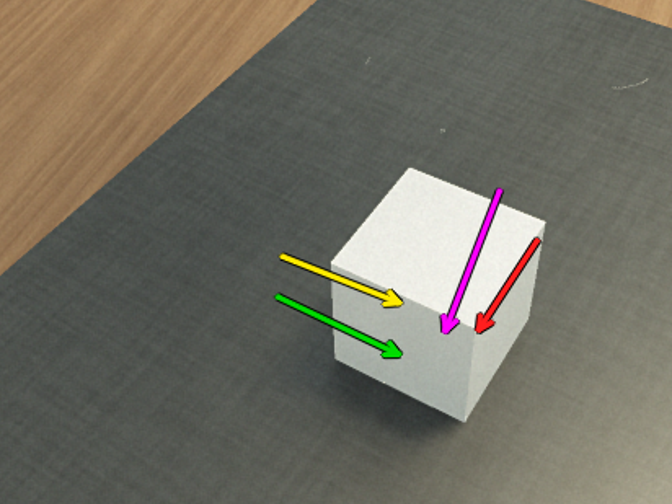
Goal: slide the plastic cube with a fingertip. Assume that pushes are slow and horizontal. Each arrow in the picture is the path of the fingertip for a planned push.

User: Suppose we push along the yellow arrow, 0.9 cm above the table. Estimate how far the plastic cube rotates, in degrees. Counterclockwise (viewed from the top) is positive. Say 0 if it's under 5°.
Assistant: 0
